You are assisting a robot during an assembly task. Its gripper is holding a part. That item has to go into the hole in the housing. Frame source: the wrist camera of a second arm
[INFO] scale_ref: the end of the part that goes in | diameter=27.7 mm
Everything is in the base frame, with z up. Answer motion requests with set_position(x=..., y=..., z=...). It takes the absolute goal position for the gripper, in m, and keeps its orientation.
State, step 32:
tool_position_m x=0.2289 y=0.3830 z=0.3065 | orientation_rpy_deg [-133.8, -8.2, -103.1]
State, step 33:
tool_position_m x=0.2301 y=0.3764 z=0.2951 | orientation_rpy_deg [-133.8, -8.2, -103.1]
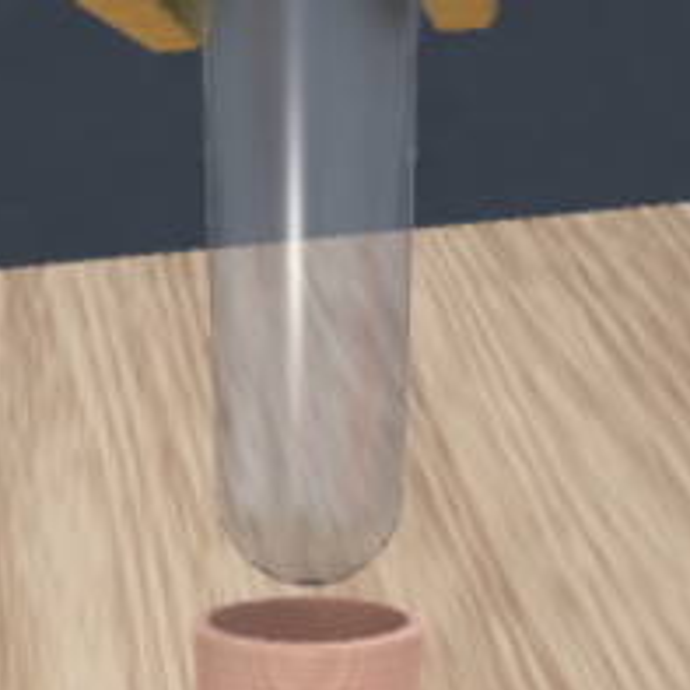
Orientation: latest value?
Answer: [-133.8, -8.2, -103.1]
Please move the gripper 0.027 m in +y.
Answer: set_position(x=0.2301, y=0.4034, z=0.2951)
